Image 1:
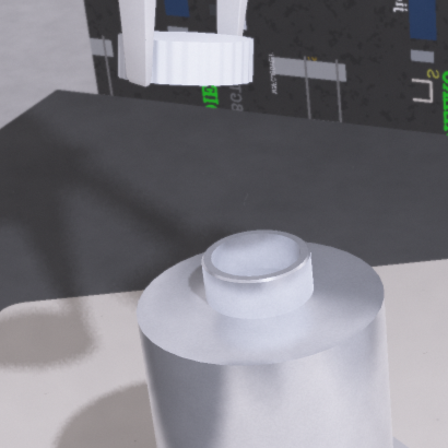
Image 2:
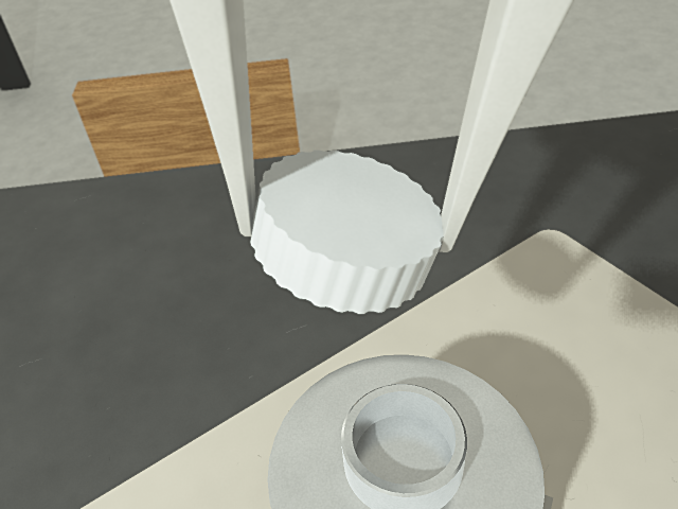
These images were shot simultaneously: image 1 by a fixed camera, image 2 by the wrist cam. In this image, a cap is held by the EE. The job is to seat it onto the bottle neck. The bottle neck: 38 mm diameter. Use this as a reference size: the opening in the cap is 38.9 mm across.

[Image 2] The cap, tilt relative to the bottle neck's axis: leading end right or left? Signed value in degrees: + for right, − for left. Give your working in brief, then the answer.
Leading end at (340, 247)
10 mm back along its center line: (350, 214)
If it were straight, that would be at (337, 214)
The difference has a component of 13.0 px right
At about 4.4 px/mm, that's 13.0 / 4.4 = 3.0 mm
Its top leans asin(3.0 / 10) = 17° that way, so its leading end points left
=> -17
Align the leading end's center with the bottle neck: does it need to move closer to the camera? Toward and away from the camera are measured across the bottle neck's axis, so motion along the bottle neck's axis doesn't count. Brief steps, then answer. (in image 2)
Image 2: leading end at (340, 247), bottle neck at (403, 435)
Image 1: leading end at (185, 78), bottle neck at (255, 254)
Let g be the gap along the axis, d the offset away from image 2's camera, and s the offset to the right in image 2
s ≈ -15.0 mm
In image 2 it looks 42.2 mm out along the axis: 0.5 g + 0.86 d + 0.07 s = 42.2
In image 1 it looks 58.3 mm out along the axis: 0.88 g + 0.28 d + 0.38 s = 58.3
Solving: g = 69.6 mm, d = 9.8 mm
=> Yes
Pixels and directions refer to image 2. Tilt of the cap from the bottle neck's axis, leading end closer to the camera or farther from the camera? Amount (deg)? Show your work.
Leading end at (340, 247)
10 mm back along its center line: (350, 214)
If it were straight, that would be at (337, 214)
The difference has a component of 1.6 px farther from the camera
At about 2.83 px/mm, that's 1.6 / 2.83 = 0.6 mm
Its top leans asin(0.6 / 10) = 3° that way, so its leading end points closer to the camera
=> Closer, 3°
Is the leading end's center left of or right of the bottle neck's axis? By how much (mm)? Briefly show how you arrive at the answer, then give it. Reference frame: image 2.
Leading end at (340, 247), bottle neck at (403, 435)
Gap along the axis ≈ 69.6 mm
Pushed straight on, it lands at (353, 409)
Its miss has a component of 48.7 px left
Scale that way ≈ 3.25 px/mm
Offset = 48.7 / 3.25 = 15.0 mm
=> Left, 15.0 mm
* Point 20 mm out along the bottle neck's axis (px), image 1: (250, 202)
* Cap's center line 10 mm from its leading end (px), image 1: (186, 46)
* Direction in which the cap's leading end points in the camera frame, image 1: [-0.05, 0.97, 0.24]
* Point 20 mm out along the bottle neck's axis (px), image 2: (404, 397)
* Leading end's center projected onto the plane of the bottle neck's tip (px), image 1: (209, 268)
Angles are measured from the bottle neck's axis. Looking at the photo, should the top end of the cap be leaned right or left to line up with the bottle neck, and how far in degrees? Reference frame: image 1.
Left, 8°
